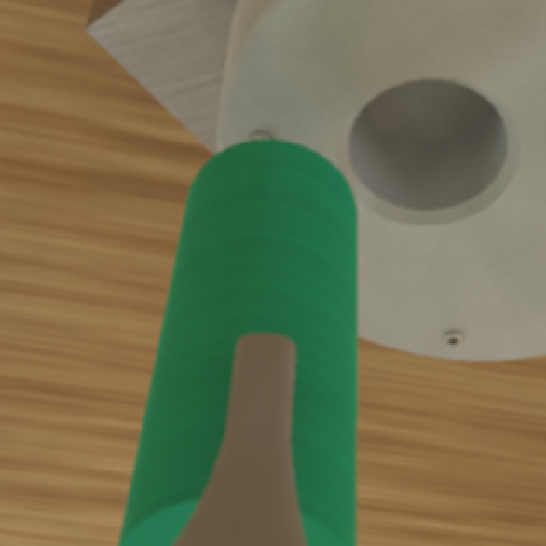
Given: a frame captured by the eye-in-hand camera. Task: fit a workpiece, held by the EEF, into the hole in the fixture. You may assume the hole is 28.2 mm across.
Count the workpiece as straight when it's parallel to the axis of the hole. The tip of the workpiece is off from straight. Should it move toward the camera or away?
toward

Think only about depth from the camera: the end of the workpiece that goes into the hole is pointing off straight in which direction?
Away from the camera

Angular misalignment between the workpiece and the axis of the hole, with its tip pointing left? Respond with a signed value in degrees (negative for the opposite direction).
0

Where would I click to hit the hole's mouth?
(428, 155)

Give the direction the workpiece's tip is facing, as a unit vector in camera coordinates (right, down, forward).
[-0.02, -0.68, 0.73]

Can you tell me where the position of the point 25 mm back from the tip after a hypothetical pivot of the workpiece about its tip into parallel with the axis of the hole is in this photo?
(262, 326)

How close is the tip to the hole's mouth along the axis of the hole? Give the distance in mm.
19 mm

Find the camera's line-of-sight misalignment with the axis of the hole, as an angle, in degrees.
38 degrees

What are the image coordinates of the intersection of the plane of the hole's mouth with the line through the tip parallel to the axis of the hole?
(278, 142)

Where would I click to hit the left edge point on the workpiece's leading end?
(186, 213)

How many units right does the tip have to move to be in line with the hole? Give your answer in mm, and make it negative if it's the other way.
26

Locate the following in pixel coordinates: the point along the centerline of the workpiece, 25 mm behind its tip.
(263, 308)

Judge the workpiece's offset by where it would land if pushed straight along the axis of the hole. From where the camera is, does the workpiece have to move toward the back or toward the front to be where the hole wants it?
back

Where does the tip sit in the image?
(272, 216)
